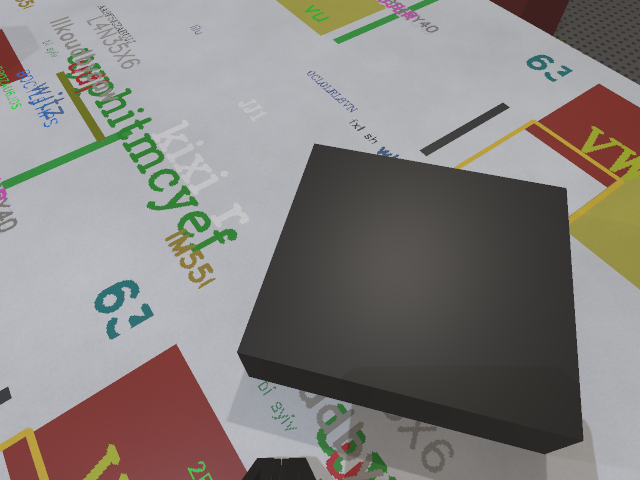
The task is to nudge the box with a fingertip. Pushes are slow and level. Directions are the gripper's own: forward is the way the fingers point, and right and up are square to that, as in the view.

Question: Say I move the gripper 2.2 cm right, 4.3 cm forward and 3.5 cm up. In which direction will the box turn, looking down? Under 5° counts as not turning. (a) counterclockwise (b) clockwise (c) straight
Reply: b

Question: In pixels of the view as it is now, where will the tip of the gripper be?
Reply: (360, 262)

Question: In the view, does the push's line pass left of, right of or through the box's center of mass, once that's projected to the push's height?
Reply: Left of it
